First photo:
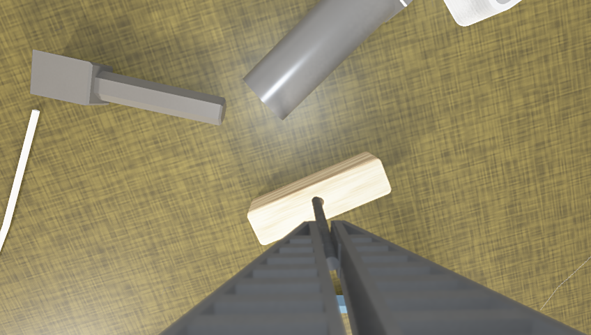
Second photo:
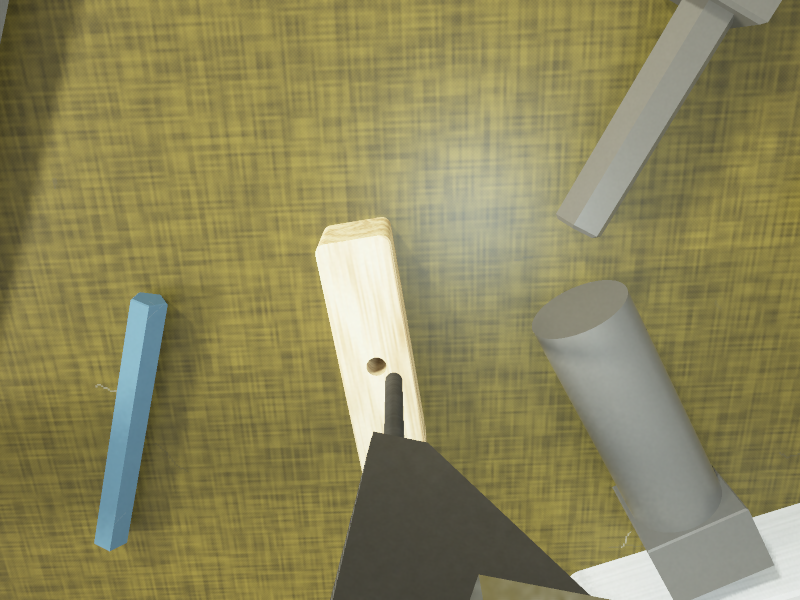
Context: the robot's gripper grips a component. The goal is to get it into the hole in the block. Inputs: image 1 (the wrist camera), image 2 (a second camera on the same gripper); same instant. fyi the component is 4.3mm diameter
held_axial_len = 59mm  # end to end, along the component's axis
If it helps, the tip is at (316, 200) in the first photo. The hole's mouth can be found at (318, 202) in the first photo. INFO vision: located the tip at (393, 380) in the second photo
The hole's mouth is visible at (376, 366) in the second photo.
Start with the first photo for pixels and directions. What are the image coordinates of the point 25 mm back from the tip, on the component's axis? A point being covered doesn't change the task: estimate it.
(320, 220)
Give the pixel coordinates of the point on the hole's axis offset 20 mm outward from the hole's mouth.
(323, 216)
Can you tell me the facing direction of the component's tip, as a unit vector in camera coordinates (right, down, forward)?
[-0.01, -0.21, 0.98]
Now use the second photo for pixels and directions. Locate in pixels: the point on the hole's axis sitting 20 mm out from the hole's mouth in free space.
(374, 403)
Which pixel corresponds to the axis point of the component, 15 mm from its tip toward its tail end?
(393, 409)
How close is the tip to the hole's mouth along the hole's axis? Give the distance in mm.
10.3 mm
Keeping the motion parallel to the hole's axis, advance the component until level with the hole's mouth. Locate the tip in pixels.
(393, 362)
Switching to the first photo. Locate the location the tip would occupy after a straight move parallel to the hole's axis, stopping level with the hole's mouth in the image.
(314, 194)
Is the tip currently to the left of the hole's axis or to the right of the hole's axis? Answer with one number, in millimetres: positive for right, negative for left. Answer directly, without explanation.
-1.0
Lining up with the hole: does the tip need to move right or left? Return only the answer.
Right
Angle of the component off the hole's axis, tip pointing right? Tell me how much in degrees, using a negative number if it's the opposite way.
1
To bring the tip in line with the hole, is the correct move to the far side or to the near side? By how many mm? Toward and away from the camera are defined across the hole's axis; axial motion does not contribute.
4.7 mm to the far side
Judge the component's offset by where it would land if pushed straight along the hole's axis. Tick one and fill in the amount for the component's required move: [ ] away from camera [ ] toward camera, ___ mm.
Away from camera, 4.7 mm
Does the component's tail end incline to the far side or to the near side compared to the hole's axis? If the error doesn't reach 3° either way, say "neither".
neither
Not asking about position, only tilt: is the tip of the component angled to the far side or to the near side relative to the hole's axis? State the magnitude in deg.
0°
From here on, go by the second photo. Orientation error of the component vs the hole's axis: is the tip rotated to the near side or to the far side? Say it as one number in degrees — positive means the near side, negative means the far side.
-1
